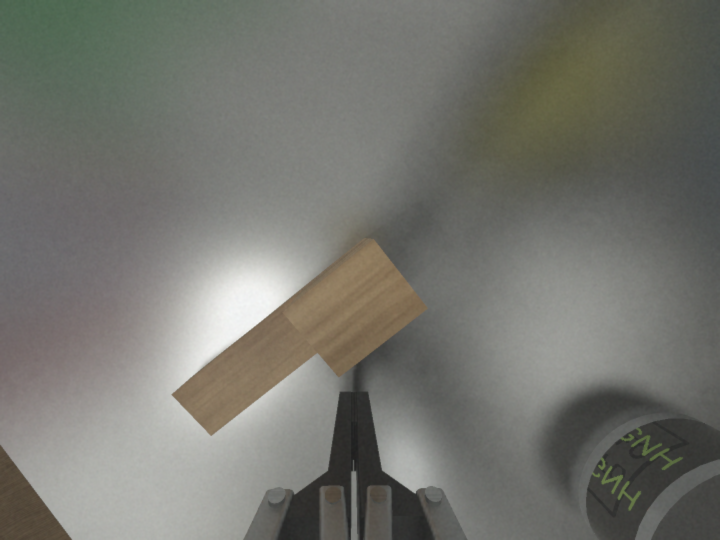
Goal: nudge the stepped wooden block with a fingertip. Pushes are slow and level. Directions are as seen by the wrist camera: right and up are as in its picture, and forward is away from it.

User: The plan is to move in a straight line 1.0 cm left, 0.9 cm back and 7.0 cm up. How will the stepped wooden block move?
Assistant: It slides, and turns counterclockwise by about 30° (seen from above).

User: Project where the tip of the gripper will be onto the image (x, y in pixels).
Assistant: (330, 260)

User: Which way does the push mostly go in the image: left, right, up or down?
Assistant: up

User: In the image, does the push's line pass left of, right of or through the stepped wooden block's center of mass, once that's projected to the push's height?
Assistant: Right of it

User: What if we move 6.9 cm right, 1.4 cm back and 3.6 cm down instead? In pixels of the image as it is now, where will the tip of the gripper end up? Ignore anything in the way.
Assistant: (521, 520)

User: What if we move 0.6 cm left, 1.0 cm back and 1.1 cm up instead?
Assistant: (339, 400)
